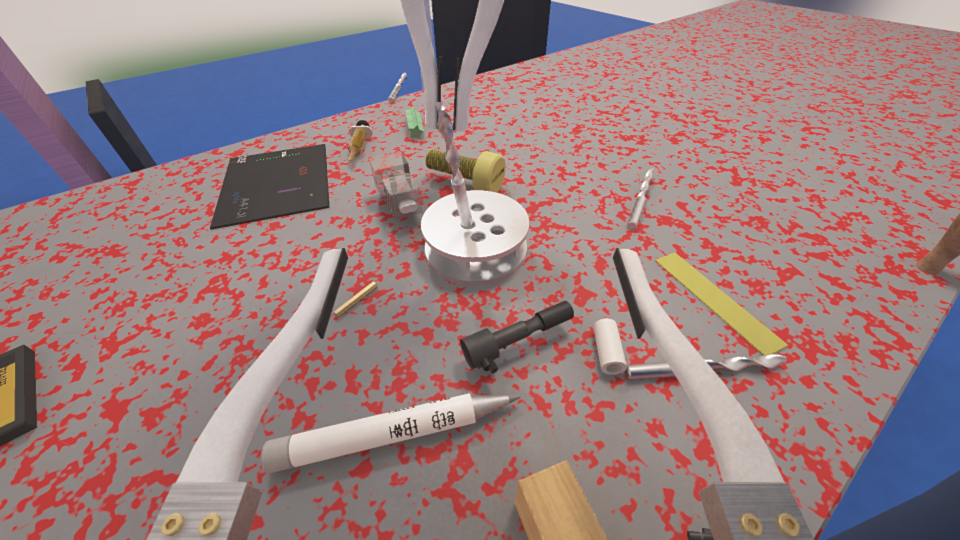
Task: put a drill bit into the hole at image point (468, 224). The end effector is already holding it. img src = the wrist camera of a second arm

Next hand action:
Swing the drill bit's rear end 7° right and 12° to the far side, pivoting on its leading end. Move the drill bit 6 mm to the far side. Then guide it straight in.
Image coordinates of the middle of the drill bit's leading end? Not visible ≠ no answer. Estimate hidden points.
[467, 222]
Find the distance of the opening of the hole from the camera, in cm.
29.3 cm
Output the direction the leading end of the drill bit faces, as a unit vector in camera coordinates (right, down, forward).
[0.12, 0.54, 0.83]
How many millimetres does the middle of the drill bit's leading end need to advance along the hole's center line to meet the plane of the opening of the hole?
6 mm
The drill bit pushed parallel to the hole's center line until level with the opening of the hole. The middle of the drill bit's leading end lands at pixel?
[467, 229]
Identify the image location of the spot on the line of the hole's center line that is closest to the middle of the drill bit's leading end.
[467, 217]
